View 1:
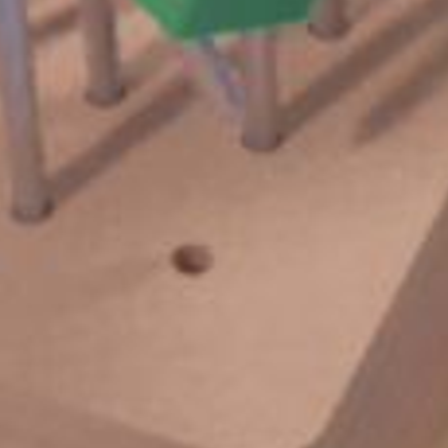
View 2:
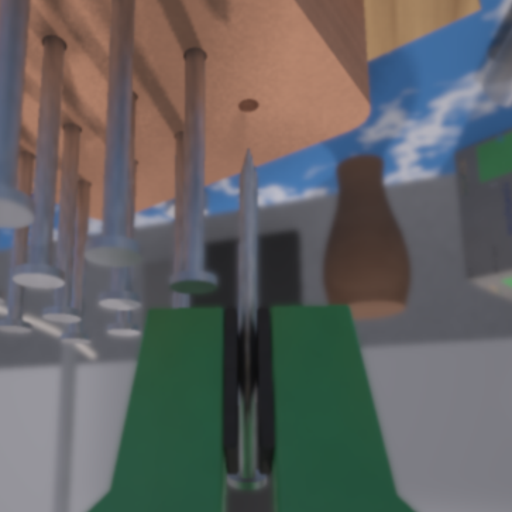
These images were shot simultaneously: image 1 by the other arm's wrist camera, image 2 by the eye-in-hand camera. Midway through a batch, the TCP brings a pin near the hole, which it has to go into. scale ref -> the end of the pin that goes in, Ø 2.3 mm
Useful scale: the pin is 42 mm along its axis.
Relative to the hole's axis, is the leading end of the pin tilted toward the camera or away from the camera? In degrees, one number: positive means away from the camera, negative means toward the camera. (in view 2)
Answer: -17.7
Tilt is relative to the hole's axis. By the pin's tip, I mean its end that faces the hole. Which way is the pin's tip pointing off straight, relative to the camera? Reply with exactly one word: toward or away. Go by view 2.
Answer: toward
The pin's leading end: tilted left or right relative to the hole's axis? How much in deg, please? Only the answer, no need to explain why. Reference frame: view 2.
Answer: right, 1.1 degrees
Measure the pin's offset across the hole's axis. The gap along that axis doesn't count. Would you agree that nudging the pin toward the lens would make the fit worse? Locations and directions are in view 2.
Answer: Yes
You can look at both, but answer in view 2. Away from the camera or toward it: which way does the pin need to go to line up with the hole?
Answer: away
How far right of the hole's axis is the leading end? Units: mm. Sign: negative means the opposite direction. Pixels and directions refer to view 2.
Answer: -0.1
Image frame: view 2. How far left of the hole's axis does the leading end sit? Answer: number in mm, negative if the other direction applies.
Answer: 0.1
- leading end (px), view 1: (240, 130)
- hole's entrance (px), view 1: (192, 259)
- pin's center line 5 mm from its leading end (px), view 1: (215, 83)
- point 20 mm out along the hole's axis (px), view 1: (173, 25)
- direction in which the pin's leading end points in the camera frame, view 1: [0.38, 0.67, 0.63]
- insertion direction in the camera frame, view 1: [0.12, 0.81, 0.57]
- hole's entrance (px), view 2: (248, 105)
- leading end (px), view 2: (248, 148)
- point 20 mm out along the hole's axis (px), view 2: (250, 249)
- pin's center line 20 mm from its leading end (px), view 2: (247, 314)
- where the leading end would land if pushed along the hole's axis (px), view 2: (247, 83)
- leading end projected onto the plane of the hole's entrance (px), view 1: (247, 230)
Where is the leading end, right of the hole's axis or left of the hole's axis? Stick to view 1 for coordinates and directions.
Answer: right
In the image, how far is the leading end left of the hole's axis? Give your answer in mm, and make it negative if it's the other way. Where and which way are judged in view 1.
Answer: -3.6
